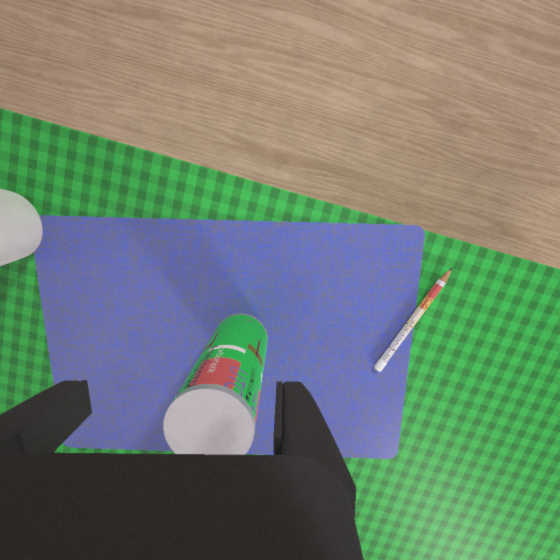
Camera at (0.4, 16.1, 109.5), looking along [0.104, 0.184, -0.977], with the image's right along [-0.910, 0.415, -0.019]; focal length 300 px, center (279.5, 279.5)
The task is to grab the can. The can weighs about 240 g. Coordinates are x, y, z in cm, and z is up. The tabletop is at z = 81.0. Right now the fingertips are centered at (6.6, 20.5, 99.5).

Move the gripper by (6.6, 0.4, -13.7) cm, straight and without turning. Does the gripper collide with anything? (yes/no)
yes

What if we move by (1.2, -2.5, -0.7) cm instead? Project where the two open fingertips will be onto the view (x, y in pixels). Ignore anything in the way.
(40, 345) and (220, 345)

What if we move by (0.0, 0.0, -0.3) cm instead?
(96, 391) and (276, 392)
